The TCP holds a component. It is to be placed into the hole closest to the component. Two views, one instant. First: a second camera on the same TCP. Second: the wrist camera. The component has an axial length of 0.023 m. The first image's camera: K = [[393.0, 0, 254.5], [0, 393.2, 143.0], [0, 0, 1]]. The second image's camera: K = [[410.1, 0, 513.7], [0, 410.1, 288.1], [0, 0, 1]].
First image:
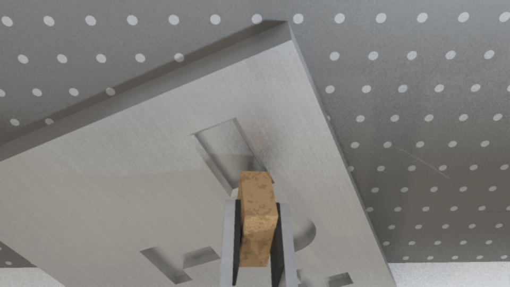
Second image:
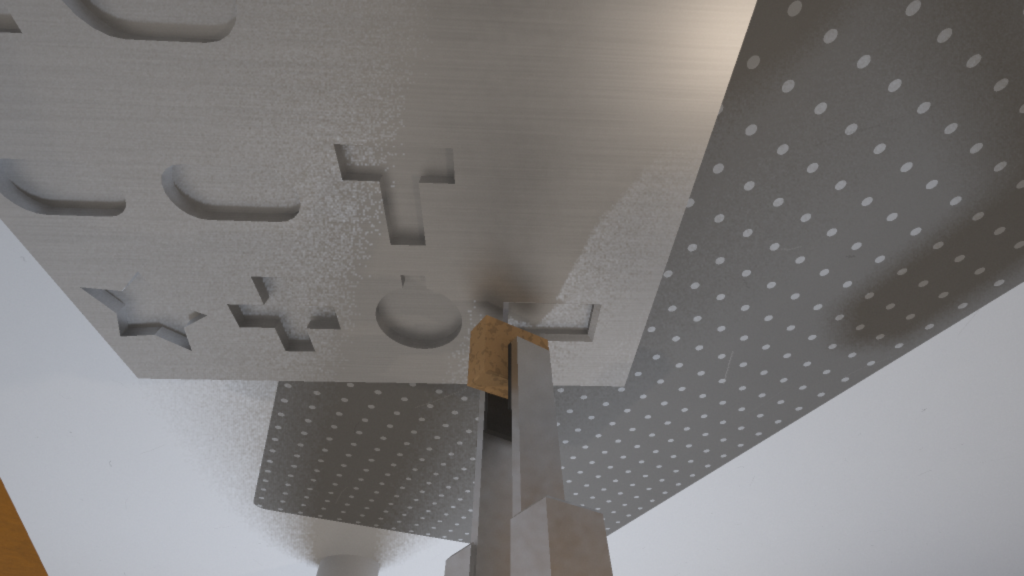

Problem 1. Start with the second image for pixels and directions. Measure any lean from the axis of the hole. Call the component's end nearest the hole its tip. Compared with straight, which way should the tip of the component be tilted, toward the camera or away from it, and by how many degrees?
Away from the camera, 6°
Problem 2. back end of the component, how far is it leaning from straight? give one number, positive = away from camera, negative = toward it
+6°
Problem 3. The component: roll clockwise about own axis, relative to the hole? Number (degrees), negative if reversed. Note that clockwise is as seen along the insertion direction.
+31
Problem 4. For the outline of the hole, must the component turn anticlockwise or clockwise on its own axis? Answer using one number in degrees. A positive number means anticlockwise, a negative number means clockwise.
+31
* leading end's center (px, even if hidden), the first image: [251, 196]
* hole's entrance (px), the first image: [232, 160]
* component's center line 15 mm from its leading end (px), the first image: [254, 225]
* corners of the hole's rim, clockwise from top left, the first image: [193, 138], [233, 123], [268, 181], [232, 193]
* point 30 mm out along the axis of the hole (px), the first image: [229, 223]
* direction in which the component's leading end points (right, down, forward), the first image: [-0.10, -0.59, 0.80]
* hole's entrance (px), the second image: [550, 322]
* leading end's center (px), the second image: [509, 334]
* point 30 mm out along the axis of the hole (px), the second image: [557, 388]
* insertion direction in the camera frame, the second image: [-0.01, -0.64, 0.77]
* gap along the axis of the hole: 6 mm
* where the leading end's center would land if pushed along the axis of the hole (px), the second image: [509, 323]
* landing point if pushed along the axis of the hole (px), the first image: [251, 185]
